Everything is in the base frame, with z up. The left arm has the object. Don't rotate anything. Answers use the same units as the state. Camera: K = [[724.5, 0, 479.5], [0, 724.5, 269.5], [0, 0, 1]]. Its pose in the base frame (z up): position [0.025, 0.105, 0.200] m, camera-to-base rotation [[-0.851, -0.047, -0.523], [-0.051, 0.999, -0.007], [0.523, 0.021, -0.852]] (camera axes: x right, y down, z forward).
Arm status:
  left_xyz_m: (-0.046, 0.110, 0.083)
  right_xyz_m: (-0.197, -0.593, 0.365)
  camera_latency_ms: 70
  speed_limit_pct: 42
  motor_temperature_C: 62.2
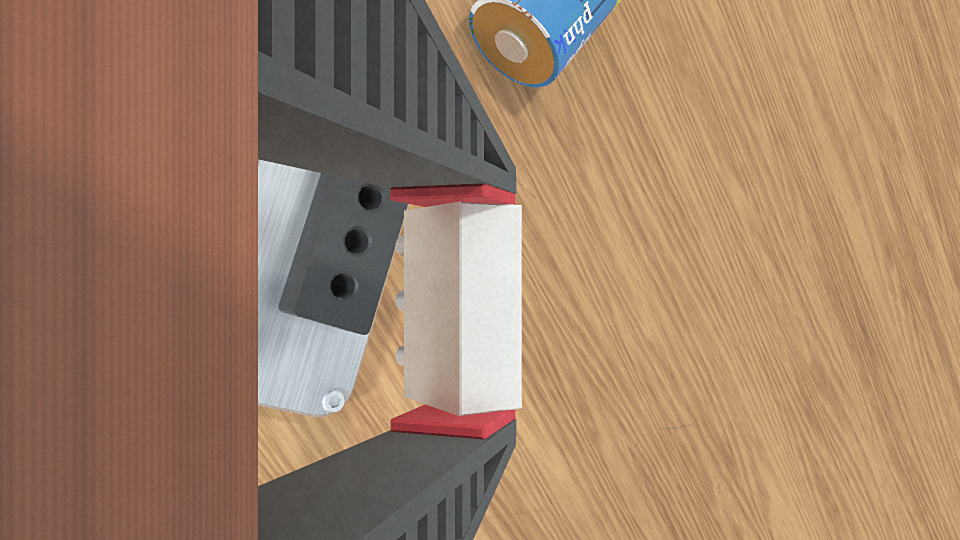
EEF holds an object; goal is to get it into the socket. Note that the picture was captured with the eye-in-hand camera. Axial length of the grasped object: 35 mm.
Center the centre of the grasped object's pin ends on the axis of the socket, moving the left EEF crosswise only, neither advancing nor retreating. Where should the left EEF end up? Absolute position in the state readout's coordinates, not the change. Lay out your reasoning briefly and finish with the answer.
Now at (-0.046, 0.110, 0.083)
Move by (-0.001, -0.013, 0.000)
x: -0.046 - 0.001 = -0.047
y: 0.110 - 0.013 = 0.097
z: 0.083 + 0.000 = 0.083
Answer: (-0.047, 0.097, 0.083)
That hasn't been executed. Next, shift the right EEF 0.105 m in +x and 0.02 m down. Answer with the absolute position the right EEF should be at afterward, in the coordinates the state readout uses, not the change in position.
(-0.092, -0.593, 0.345)
